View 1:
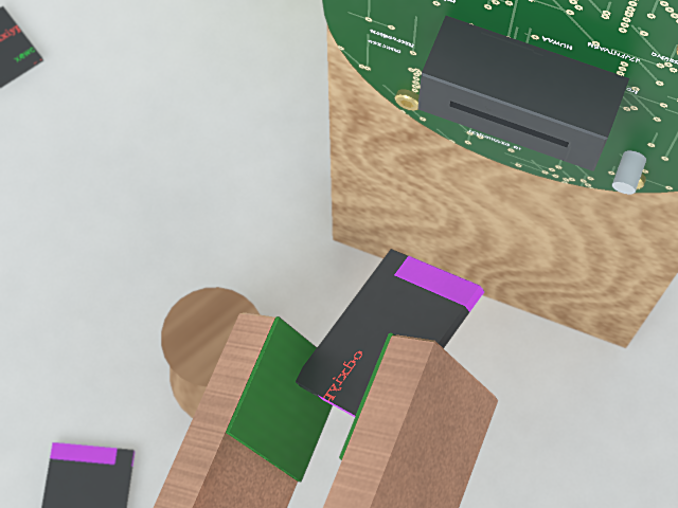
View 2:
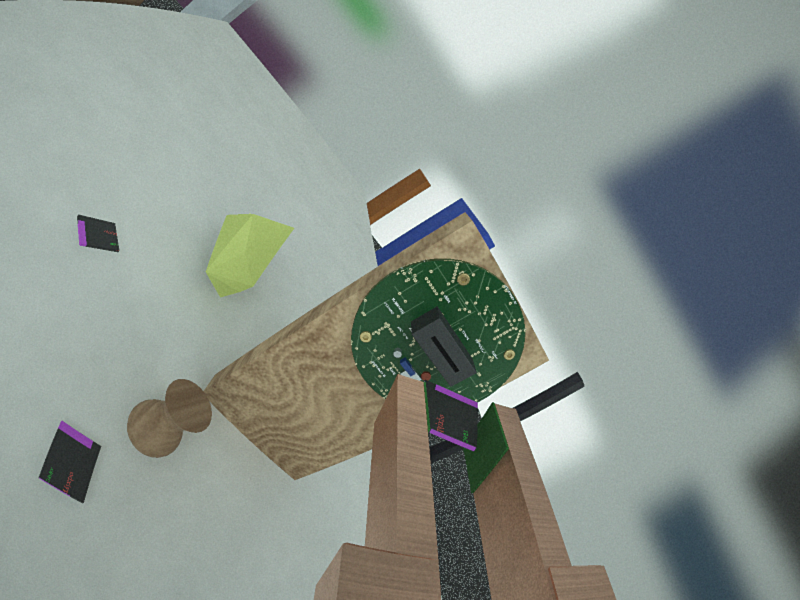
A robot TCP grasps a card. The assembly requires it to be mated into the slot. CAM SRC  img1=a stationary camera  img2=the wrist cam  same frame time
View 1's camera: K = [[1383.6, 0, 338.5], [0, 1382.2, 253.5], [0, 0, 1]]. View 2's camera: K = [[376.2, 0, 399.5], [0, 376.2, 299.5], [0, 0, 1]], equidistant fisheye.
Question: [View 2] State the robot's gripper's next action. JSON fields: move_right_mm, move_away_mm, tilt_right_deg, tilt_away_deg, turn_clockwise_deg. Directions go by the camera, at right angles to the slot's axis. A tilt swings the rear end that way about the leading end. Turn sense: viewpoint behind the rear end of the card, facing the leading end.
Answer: {"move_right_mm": 0.5, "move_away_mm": 2.6, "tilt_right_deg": 8, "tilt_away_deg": 12, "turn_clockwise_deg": 35}
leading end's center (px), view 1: (436, 269)
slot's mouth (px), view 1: (508, 124)
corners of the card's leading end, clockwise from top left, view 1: (391, 248), (480, 285), (485, 291), (396, 254)
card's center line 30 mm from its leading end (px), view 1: (342, 397)
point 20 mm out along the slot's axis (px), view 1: (474, 212)
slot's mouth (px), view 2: (445, 355)
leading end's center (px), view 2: (450, 393)
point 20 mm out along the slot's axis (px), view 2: (449, 378)
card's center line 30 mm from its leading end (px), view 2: (444, 433)
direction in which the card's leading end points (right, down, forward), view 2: [0.19, -0.23, 0.95]
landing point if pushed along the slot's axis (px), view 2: (443, 350)
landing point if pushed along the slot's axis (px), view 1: (496, 118)

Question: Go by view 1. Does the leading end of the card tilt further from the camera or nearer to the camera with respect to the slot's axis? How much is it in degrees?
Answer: nearer, 4 degrees

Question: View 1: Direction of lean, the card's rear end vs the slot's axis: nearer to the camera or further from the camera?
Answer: further
